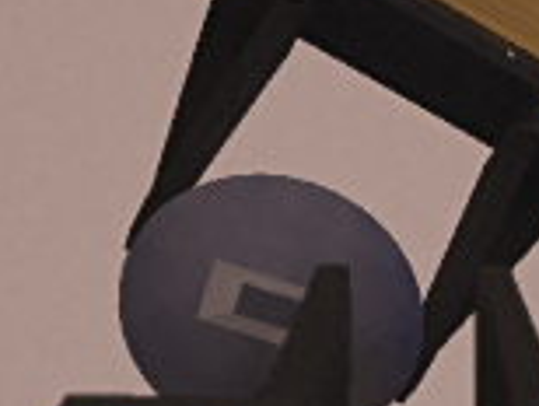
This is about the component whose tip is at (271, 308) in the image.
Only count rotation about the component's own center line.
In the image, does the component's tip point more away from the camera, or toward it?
toward
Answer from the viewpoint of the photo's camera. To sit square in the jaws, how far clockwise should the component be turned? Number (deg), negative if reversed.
+11
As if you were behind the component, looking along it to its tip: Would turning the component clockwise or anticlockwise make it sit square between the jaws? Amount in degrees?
anticlockwise, 11°
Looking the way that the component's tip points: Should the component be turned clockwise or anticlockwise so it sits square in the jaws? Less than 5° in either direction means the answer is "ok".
anticlockwise
